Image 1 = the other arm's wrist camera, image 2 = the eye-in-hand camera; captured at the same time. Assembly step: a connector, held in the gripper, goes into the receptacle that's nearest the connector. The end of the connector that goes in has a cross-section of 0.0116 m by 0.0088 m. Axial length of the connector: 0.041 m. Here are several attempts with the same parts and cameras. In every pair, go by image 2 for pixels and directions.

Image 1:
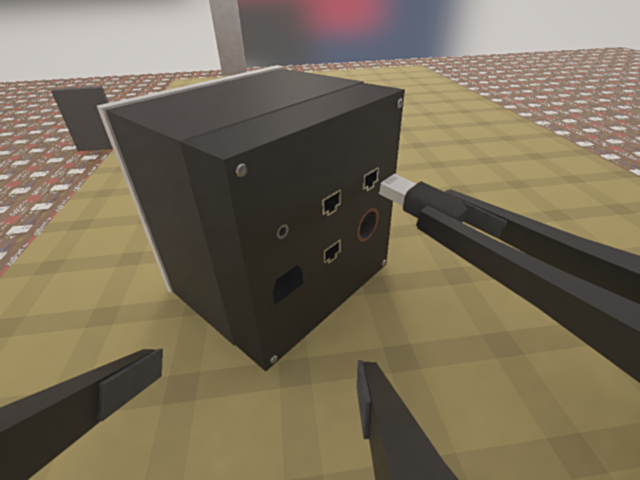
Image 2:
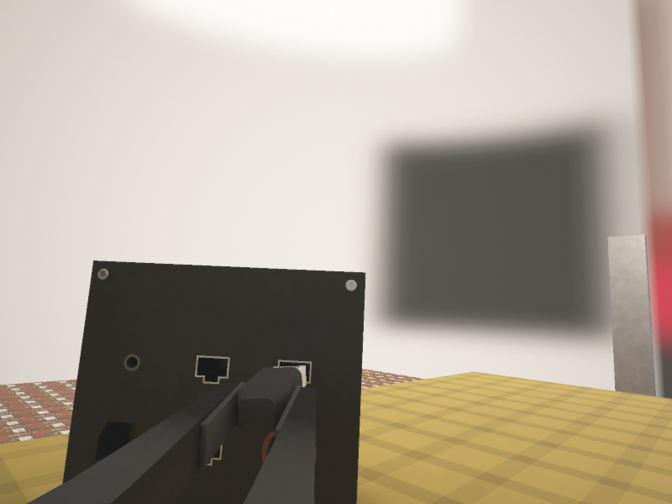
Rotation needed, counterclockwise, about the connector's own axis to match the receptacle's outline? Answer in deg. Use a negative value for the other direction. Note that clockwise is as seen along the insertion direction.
-5
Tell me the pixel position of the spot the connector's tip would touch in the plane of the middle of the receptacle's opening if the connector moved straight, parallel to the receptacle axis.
(294, 371)

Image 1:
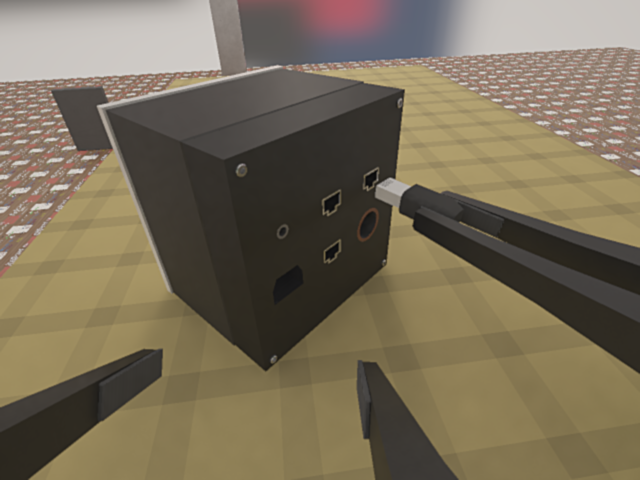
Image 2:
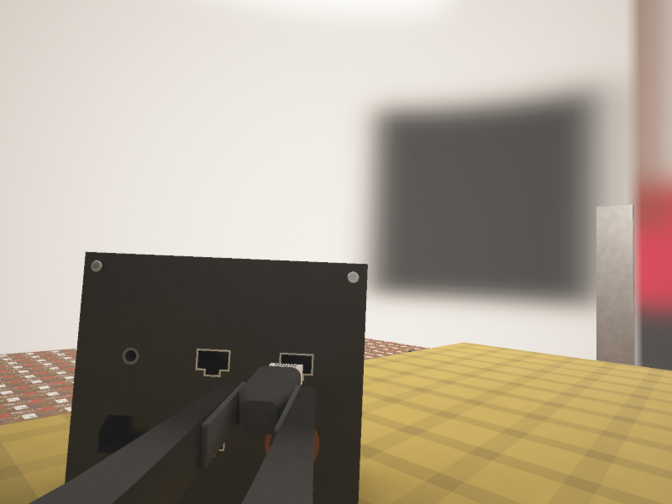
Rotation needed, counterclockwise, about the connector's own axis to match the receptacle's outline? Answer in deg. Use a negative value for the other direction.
0
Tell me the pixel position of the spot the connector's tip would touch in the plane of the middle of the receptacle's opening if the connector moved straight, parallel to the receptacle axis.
(290, 367)

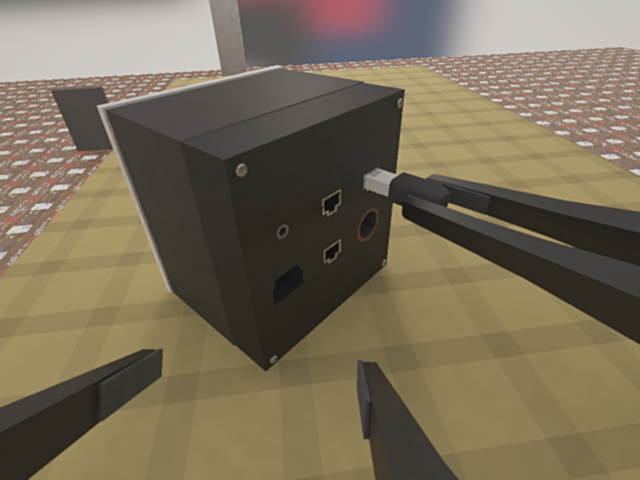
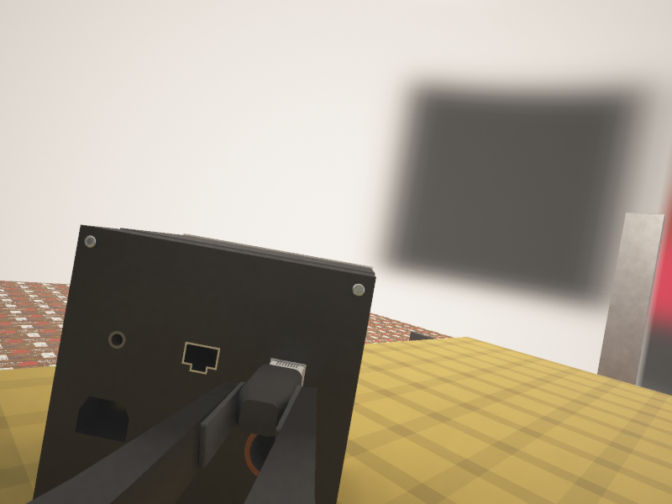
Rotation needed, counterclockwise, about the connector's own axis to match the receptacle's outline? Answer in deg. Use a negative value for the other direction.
0
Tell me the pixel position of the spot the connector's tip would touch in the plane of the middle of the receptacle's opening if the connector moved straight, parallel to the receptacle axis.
(286, 372)

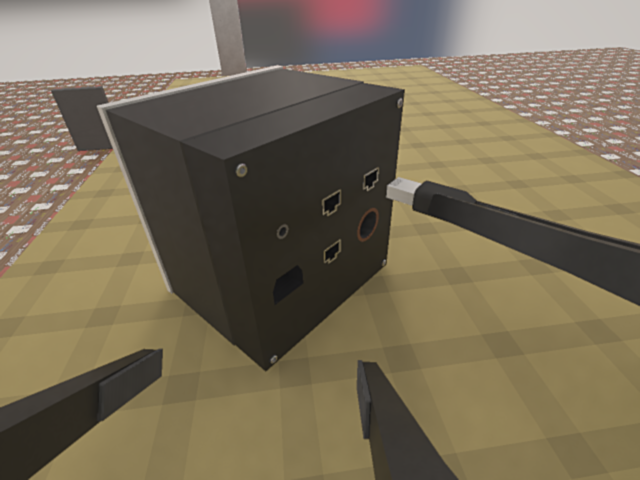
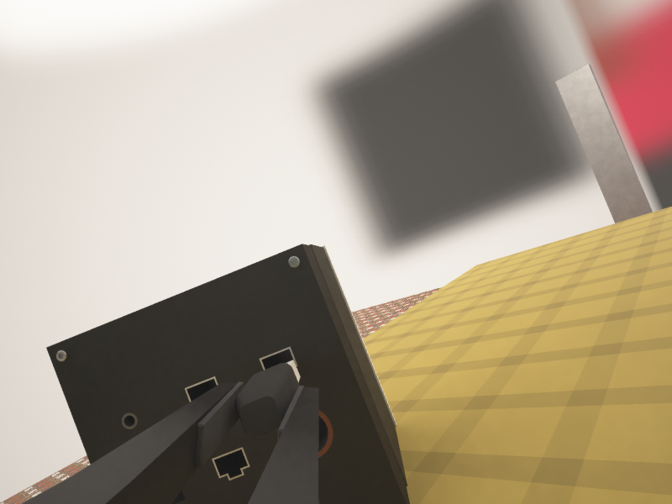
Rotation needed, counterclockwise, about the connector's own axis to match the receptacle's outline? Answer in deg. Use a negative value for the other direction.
0
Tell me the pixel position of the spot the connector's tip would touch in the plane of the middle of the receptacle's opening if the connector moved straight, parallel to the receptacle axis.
(287, 365)
